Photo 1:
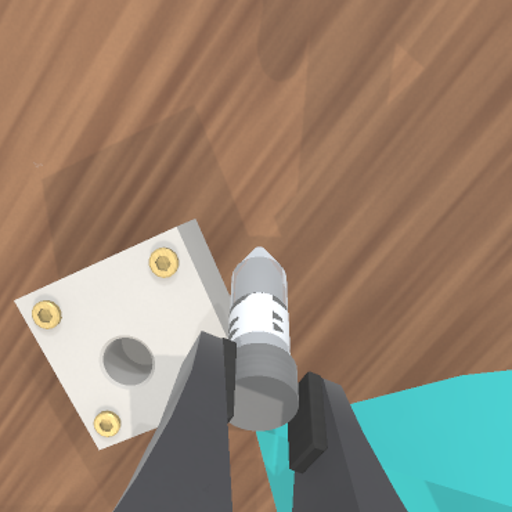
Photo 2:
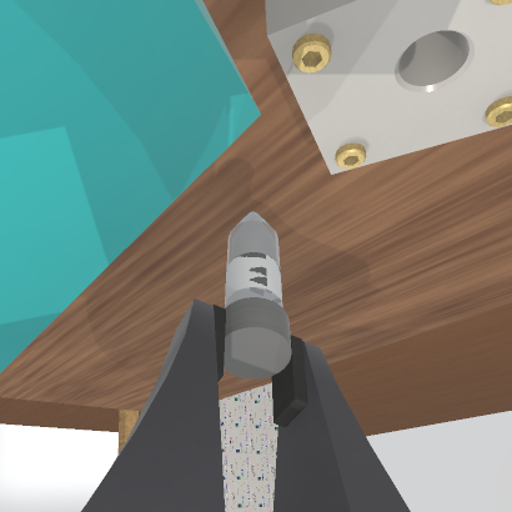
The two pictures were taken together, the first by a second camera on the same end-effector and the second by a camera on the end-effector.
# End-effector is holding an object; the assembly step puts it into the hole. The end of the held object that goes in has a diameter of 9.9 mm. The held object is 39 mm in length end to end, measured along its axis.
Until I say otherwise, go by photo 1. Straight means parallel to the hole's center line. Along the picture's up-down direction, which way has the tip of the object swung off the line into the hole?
Upward
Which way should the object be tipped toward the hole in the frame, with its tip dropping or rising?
dropping
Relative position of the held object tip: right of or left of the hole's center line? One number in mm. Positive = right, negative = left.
30.6
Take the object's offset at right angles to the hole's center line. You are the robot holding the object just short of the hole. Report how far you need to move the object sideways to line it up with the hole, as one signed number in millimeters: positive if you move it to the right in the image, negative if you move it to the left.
-30.6 mm
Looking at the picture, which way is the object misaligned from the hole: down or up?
Up
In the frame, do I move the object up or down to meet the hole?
down
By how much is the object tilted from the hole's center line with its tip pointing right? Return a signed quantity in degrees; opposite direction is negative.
-1.9
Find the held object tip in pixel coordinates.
(259, 252)
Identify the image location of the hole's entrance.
(127, 362)
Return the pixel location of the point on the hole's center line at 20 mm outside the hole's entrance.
(101, 392)
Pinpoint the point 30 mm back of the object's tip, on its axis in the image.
(258, 360)
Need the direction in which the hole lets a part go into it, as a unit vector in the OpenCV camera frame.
[0.04, -0.37, 0.93]
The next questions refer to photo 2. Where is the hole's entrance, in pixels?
(433, 63)
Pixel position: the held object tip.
(253, 217)
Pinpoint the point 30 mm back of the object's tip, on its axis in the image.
(253, 314)
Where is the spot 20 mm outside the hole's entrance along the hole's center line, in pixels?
(449, 166)
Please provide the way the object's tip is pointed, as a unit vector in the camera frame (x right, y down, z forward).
[0.00, -0.75, 0.67]
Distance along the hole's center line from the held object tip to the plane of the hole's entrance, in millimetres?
12.1 mm
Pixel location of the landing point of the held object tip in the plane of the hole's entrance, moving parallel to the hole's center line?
(250, 166)
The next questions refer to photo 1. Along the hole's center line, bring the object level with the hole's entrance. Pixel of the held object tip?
(261, 245)
